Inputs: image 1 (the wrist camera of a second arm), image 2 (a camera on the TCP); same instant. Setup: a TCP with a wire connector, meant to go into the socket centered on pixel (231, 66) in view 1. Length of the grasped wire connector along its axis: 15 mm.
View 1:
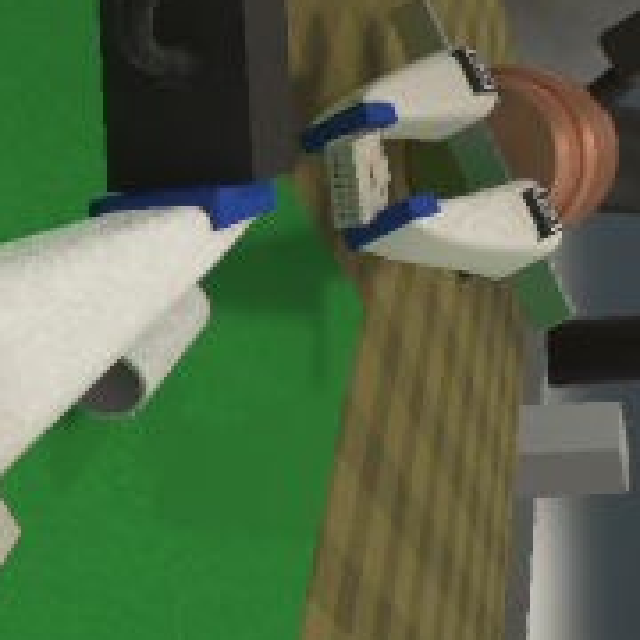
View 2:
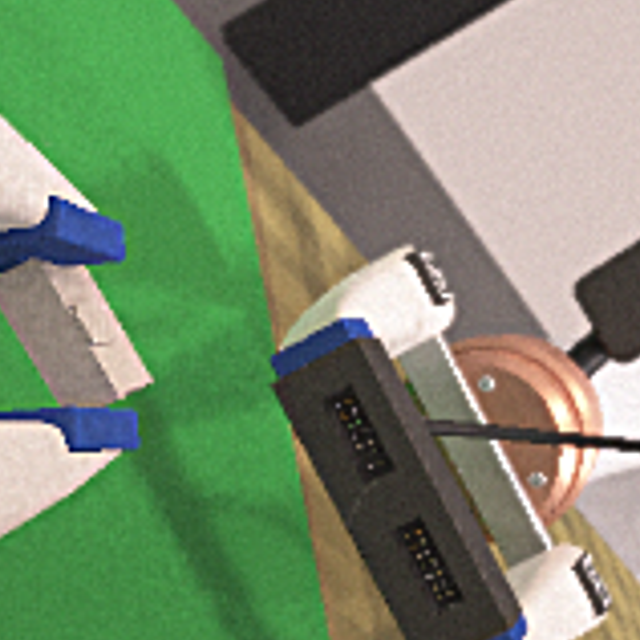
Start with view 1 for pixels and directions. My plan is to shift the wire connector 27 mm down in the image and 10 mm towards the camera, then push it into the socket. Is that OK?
No. That move goes the wrong way. Swing the wire connector's tail end 7° down in the image and 5° away from the camera, pivoting on its leading end. Move the wire connector 27 mm up in the image and 10 mm towards the camera. Then guide it straight in.

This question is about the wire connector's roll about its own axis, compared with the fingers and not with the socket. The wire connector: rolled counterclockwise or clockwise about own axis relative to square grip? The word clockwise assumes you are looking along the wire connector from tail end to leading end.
Counterclockwise
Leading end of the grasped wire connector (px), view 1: [343, 185]
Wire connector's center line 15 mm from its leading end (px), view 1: [368, 170]
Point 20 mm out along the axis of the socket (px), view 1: [281, 67]
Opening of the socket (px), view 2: [357, 434]
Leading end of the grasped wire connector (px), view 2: [97, 333]
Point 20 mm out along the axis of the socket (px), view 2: [327, 442]
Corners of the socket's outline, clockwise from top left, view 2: [319, 399], [350, 382], [395, 468], [364, 485]
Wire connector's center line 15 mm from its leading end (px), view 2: [54, 341]
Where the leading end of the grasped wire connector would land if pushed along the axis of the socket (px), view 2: [265, 336]
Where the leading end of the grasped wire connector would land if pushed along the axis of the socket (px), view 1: [195, 233]

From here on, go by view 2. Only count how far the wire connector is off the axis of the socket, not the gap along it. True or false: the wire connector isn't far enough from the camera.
False

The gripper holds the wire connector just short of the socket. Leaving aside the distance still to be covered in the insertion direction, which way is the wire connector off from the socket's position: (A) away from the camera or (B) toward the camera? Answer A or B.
A
